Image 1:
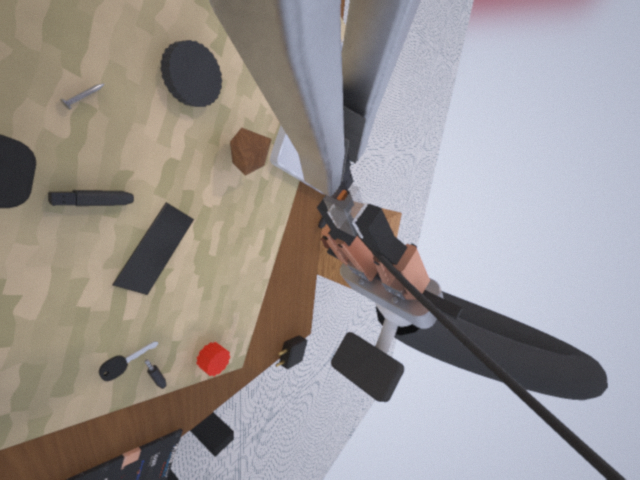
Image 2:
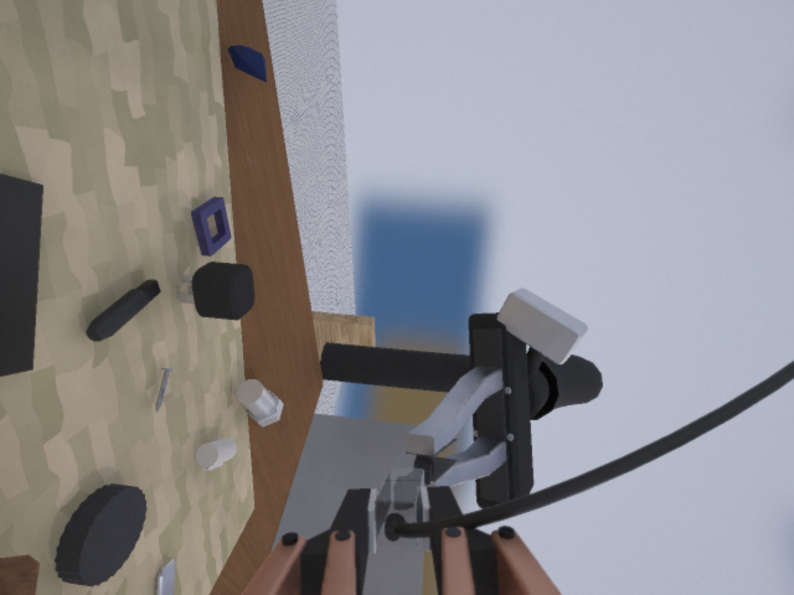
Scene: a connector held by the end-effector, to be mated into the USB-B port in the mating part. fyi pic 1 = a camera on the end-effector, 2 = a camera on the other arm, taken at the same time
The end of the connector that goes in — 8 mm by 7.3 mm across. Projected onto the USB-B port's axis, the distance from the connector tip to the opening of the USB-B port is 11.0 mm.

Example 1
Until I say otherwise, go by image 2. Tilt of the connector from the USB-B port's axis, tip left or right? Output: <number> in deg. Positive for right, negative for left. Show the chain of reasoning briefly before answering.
Tip at [421, 477]
20 mm back along its center line: [425, 462]
If it were straight, that would be at [425, 462]
The difference has a component of 0.0 px right
At about 2.05 px/mm, that's 0.0 / 2.05 = 0.0 mm
Its rear end leans asin(0.0 / 20) = 0° that way
Final answer: 0
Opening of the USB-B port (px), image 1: [341, 193]
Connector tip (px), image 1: [344, 183]
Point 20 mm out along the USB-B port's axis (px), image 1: [332, 169]
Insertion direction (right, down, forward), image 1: [0.28, 0.45, 0.85]
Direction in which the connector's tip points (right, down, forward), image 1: [0.28, 0.45, 0.85]
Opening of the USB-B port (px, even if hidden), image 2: [407, 486]
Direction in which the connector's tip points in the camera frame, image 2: [-0.16, -0.06, -0.99]
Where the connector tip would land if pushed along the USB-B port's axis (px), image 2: [419, 487]
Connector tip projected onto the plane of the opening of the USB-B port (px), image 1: [349, 196]

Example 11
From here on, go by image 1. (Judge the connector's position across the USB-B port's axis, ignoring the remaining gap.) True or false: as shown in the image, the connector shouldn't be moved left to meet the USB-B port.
False

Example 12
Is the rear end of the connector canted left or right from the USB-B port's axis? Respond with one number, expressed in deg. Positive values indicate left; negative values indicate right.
0
